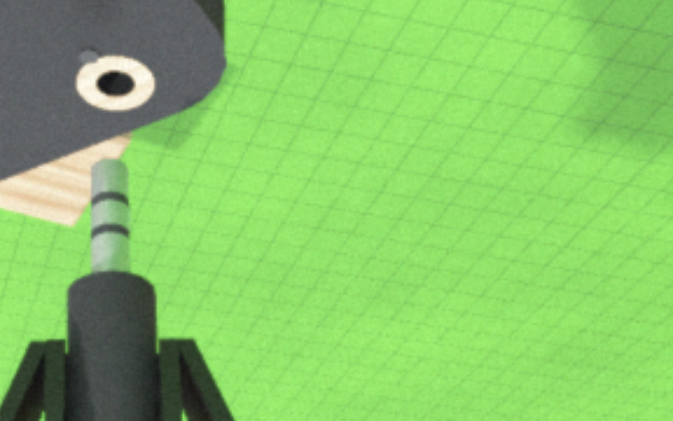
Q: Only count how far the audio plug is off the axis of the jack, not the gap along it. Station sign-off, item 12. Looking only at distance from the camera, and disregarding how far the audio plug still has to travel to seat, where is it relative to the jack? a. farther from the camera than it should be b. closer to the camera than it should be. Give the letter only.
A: b
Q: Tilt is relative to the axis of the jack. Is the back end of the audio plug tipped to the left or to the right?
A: right
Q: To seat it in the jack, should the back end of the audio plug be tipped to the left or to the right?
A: left
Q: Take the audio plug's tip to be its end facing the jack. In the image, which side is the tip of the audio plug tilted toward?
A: Left
